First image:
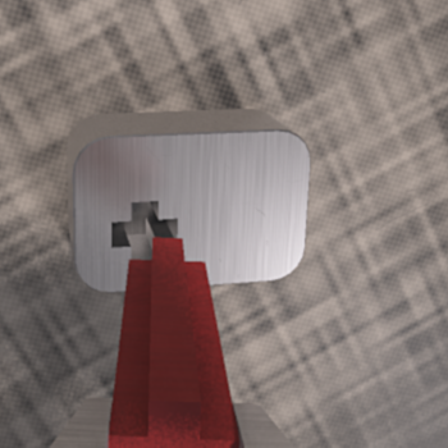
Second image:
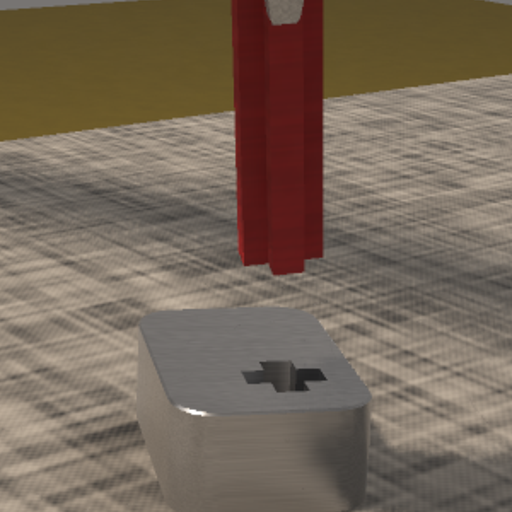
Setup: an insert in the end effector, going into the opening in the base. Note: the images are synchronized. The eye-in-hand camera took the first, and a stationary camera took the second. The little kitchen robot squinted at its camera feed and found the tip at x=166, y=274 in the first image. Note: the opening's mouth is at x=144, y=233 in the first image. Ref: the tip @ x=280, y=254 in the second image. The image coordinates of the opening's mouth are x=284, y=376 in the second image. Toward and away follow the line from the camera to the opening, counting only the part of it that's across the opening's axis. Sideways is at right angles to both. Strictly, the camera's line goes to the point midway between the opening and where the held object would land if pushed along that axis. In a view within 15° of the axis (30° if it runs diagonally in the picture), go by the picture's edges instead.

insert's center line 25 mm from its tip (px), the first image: x=167, y=314
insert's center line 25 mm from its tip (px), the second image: x=279, y=167
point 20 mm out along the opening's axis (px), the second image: x=287, y=303
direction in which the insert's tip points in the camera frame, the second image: [0.03, 0.91, 0.41]
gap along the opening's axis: 33.3 mm
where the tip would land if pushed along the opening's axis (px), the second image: x=275, y=376
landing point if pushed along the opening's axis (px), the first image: x=145, y=226
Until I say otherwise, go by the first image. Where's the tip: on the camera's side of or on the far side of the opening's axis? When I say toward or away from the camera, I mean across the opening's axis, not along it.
camera's side
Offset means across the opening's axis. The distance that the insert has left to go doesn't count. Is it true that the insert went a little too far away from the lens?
No
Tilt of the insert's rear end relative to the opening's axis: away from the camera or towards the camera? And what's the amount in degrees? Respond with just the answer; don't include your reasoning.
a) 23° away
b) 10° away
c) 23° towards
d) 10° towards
d
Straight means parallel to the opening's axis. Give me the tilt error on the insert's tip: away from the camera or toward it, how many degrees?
Away from the camera, 10°
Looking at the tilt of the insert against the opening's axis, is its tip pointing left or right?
right
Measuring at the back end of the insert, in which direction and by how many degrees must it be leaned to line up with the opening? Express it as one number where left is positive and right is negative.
-8°
